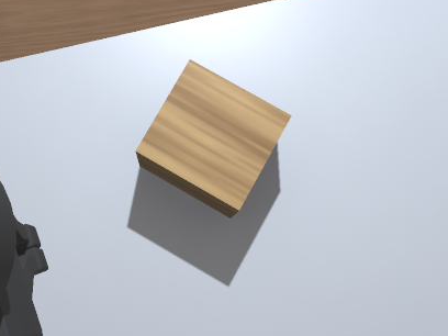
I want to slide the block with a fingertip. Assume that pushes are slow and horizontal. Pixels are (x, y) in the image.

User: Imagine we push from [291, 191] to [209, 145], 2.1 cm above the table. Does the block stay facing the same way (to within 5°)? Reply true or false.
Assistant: true

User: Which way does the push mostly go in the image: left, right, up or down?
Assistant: left
